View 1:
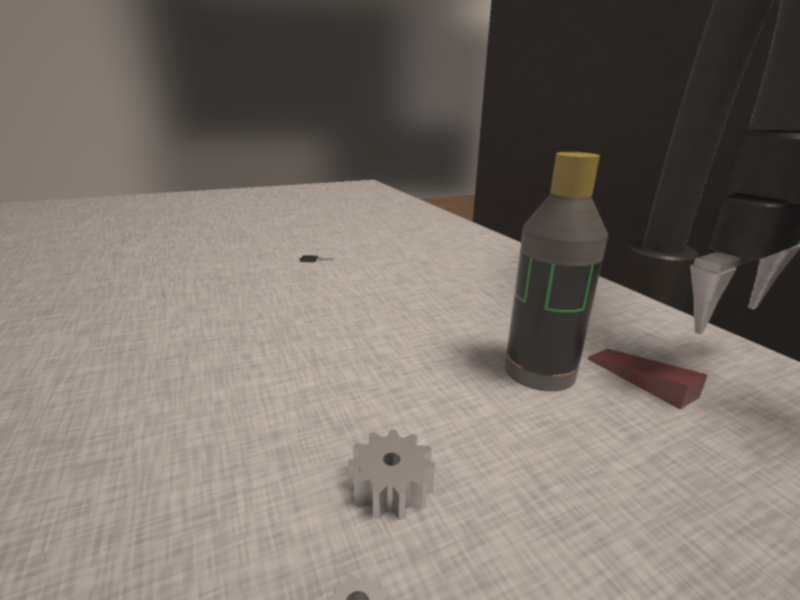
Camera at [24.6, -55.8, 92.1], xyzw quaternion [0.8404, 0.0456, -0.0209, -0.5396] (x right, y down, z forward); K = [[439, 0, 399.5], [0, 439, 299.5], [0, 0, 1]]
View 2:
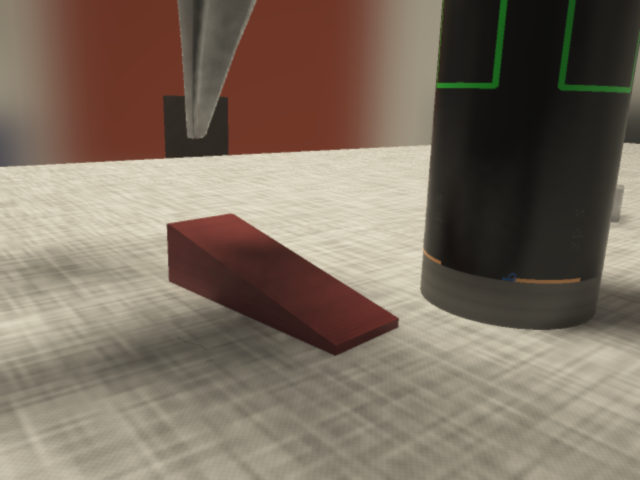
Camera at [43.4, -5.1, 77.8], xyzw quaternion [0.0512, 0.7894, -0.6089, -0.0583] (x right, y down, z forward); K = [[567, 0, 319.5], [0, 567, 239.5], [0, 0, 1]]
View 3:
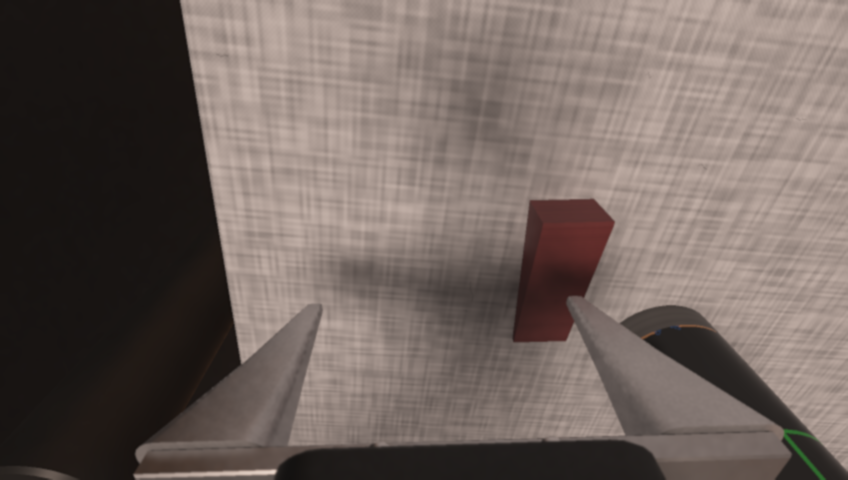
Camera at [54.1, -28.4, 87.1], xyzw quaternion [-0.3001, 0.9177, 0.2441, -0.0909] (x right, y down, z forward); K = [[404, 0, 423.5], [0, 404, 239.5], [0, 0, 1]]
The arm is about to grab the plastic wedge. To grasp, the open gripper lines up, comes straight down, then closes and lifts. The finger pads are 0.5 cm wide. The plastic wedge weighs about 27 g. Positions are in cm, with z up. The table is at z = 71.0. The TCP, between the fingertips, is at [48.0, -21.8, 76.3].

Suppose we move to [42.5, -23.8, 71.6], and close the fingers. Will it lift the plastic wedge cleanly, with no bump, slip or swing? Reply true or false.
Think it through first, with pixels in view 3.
Open fingertips: [469, 269] and [648, 264]
Their height above the table: 0.6 cm
Way in: clear.
The fingers overlap it by 0.9 cm from their tips.
Width at the pads: 2.8 cm
Once gripped, the pads press on it head-on.
Weight: about 27 g
Center of mass: [556, 266], 0.1 cm horizontally from the middle of where it's gripped
The pads can hold that.
Answer: true

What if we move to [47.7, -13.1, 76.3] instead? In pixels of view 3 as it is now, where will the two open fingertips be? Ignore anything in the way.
[228, 439] and [424, 433]

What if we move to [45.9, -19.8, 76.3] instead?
[345, 367] and [566, 360]
